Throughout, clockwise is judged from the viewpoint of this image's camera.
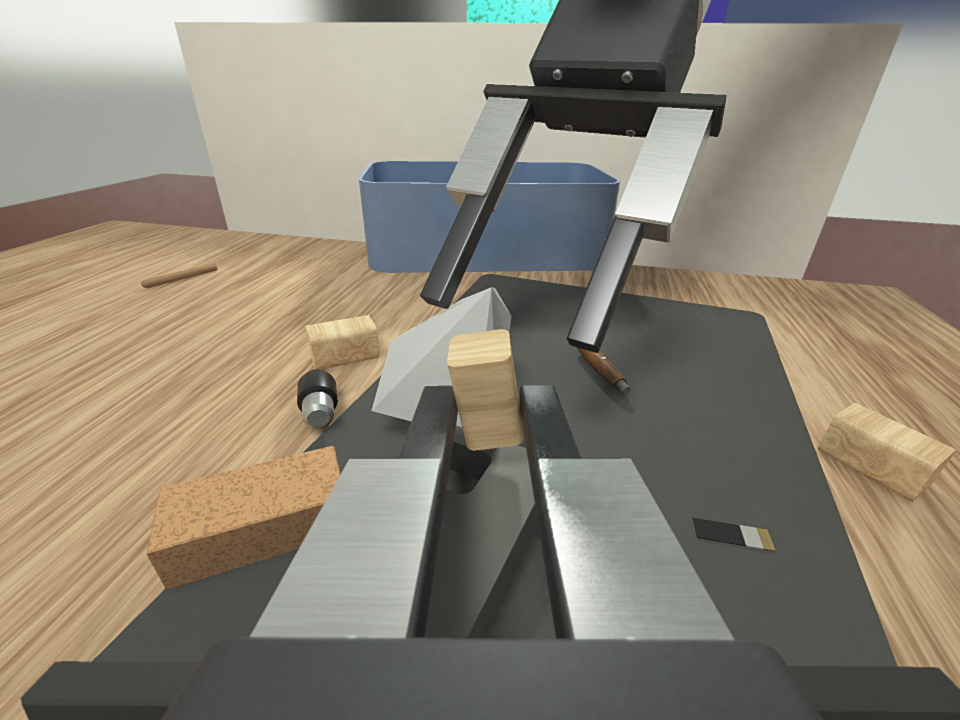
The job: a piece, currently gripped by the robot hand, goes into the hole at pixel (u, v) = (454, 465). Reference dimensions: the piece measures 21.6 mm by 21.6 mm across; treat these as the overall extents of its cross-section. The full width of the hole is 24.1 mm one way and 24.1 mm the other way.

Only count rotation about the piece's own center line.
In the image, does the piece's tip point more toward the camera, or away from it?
away
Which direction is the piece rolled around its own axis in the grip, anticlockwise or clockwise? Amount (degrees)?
0 degrees
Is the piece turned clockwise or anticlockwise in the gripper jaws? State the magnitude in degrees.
0 degrees
